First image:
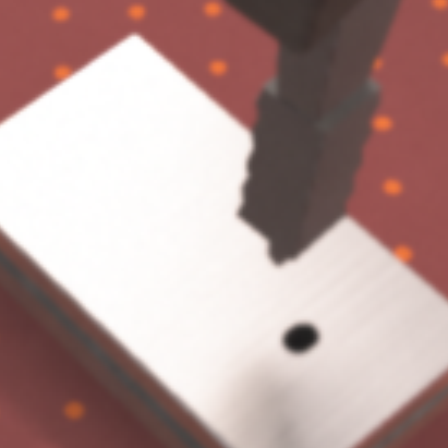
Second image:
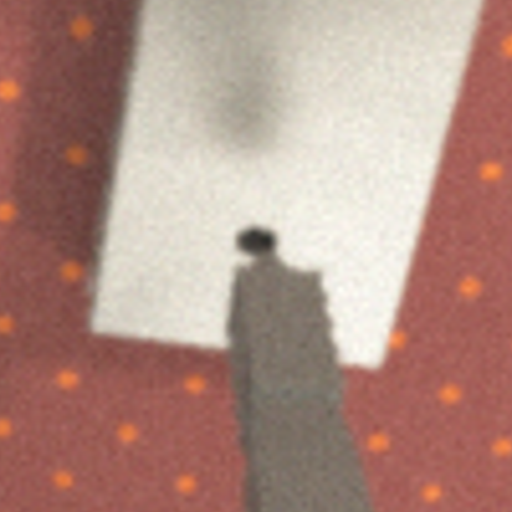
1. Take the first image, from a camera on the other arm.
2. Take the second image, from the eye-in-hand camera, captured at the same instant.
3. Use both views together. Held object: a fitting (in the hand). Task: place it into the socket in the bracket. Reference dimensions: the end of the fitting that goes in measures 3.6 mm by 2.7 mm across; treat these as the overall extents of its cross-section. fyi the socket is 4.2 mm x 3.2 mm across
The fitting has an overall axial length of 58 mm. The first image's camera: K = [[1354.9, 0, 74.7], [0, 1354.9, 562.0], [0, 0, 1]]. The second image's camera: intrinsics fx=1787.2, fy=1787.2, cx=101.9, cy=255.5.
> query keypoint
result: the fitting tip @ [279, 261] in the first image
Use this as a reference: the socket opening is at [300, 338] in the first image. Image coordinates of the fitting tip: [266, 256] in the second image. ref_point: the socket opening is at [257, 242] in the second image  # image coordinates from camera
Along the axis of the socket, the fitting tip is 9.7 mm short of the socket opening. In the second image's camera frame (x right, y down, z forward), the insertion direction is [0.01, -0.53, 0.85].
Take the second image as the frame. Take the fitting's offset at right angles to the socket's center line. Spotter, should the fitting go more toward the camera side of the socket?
No

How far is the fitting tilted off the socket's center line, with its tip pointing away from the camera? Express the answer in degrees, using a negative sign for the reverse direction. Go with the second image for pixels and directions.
-1

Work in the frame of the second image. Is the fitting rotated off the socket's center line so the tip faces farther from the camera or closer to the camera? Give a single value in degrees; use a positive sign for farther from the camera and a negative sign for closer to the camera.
-1

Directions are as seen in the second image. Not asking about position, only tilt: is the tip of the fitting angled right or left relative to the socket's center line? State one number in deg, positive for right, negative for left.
-1

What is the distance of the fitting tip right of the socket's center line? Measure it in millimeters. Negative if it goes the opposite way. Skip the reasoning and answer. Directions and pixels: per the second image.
0.7

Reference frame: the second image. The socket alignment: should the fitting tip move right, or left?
left

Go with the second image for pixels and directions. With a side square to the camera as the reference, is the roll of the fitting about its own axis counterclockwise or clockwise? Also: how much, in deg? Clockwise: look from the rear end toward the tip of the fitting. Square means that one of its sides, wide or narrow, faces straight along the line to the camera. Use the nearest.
Can't tell exactly from this view: somewhere between 26° clockwise and 12° counterclockwise. A closer look or another angle would help.
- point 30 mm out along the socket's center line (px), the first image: [348, 146]
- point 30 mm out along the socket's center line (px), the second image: [281, 431]
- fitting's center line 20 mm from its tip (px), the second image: [287, 390]
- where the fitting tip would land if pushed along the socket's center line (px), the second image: [259, 203]
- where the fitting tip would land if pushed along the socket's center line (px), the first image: [268, 315]
